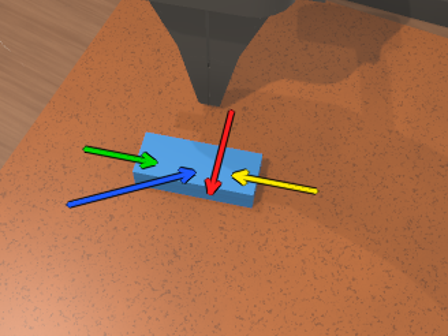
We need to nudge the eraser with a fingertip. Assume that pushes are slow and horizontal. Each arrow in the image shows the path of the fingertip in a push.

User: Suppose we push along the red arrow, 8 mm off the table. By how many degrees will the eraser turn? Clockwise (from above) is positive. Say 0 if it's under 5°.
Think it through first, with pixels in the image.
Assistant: The push goes from (231, 112) to (210, 192).
In the image, it goes mostly down.
The center of mass is at (198, 169).
The push's line passes right of the center of mass.
Pushing down, right of the center of mass, turns it clockwise.
Answer: 33
